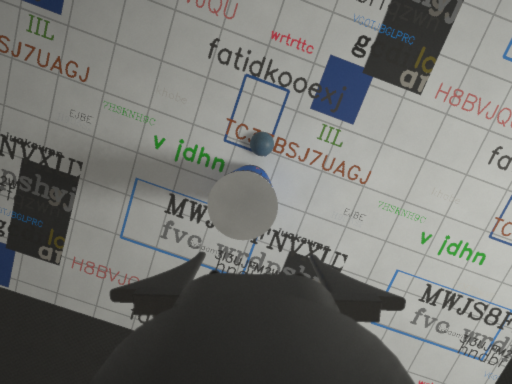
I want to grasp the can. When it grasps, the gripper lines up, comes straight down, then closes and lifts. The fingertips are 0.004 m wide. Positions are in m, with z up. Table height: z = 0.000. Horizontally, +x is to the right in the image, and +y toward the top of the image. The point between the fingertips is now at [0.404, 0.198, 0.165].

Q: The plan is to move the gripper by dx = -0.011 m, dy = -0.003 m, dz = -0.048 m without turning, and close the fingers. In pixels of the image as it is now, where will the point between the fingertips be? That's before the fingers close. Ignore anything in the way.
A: [244, 233]

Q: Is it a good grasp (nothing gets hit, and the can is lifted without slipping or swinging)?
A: No

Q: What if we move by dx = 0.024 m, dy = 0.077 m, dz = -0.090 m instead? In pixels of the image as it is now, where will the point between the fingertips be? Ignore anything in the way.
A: [283, 140]

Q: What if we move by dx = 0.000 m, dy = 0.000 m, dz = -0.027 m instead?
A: [257, 239]

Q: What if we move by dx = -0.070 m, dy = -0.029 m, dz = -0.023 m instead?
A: [165, 277]

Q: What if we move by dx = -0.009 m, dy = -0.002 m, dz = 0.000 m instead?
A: [243, 258]

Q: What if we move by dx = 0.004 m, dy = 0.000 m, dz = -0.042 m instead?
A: [263, 233]

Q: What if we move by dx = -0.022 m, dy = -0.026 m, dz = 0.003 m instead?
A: [221, 295]

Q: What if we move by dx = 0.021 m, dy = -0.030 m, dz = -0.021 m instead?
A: [285, 281]
